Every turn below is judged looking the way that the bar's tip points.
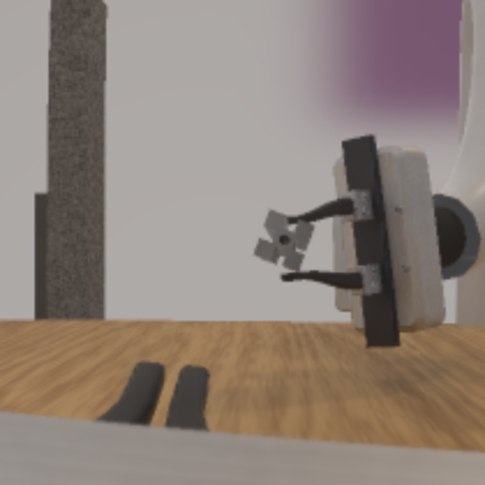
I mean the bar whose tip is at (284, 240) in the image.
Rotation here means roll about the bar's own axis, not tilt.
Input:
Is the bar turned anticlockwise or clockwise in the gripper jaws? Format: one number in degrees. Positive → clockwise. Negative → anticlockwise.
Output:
-26.7

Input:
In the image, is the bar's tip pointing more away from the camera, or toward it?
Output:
Toward

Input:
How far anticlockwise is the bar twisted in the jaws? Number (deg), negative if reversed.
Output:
26.7
